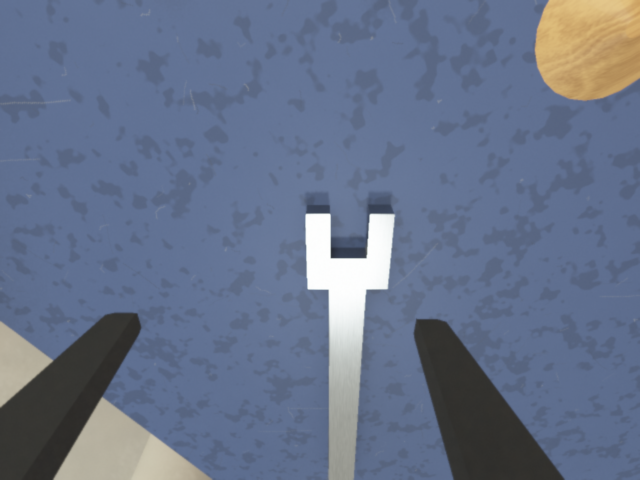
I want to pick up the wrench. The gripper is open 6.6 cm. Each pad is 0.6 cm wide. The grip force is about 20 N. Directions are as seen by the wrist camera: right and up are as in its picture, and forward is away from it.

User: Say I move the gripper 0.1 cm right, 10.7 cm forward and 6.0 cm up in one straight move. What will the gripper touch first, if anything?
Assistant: The table

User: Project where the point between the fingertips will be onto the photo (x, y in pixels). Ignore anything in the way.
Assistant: (303, 163)

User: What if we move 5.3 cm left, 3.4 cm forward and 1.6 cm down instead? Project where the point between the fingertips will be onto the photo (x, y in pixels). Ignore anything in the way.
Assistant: (126, 348)

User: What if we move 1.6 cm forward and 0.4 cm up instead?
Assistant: (283, 295)
